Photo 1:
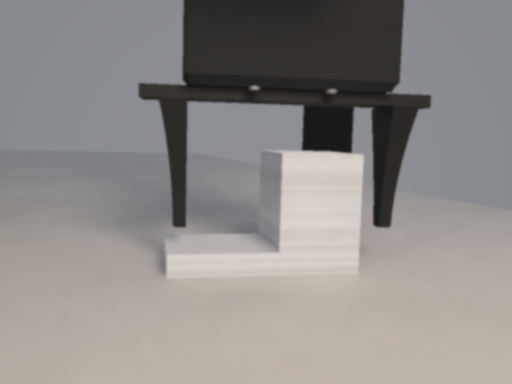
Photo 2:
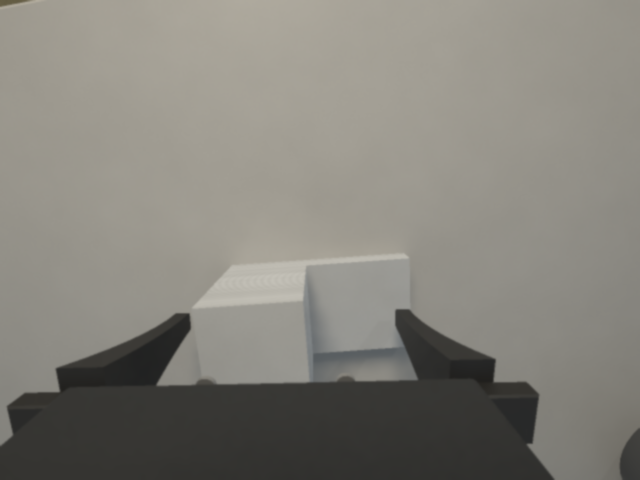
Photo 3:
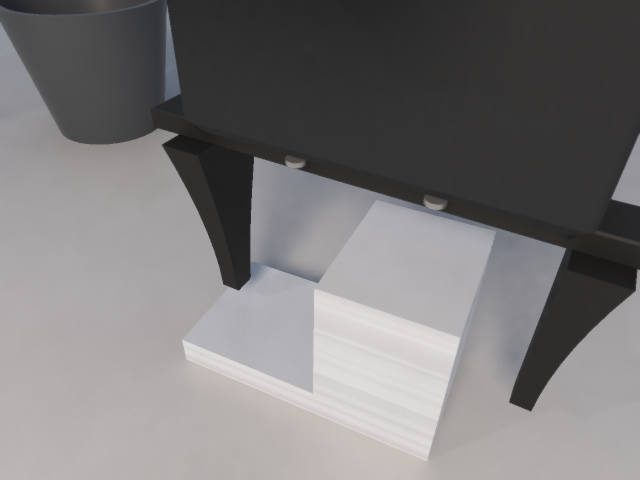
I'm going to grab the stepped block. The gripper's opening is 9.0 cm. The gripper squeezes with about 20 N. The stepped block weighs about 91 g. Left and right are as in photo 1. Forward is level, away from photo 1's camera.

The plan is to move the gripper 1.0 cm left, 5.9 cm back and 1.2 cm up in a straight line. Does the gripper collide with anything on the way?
No
